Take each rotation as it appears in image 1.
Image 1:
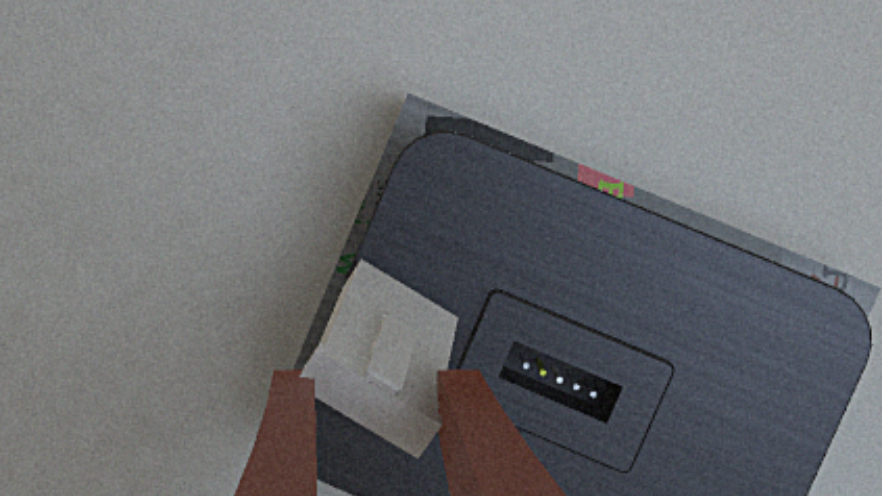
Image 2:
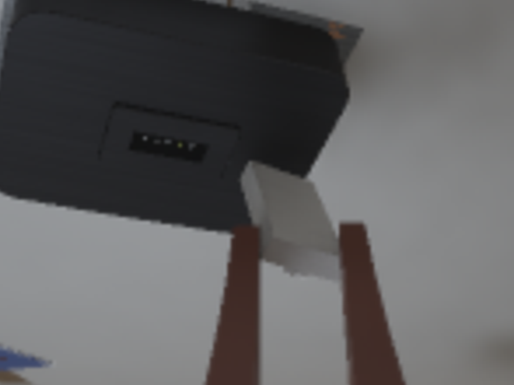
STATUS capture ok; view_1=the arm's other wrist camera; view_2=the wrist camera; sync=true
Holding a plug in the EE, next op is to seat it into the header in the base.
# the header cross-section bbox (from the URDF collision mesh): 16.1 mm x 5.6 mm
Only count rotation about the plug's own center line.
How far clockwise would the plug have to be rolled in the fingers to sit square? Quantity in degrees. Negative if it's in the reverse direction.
-29
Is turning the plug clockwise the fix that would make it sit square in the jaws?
No
